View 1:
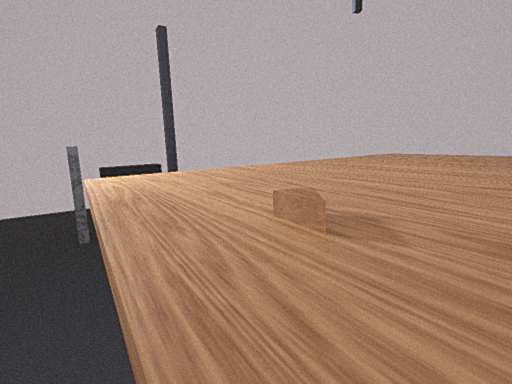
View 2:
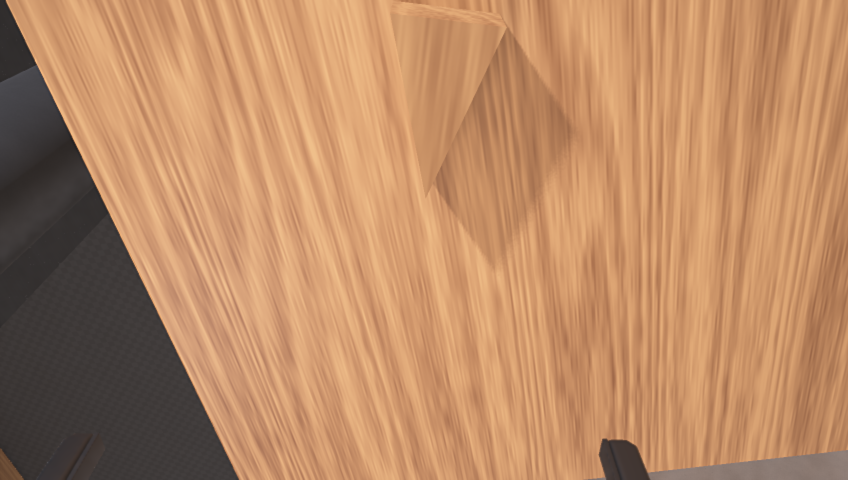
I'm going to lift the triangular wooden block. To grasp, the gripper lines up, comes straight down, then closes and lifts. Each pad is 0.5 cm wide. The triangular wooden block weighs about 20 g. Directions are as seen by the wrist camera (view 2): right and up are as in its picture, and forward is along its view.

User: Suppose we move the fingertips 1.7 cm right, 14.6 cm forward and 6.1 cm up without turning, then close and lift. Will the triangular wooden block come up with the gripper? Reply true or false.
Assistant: false

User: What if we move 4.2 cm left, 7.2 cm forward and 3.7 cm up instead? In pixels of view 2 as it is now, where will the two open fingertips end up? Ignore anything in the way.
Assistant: (87, 245) and (398, 249)
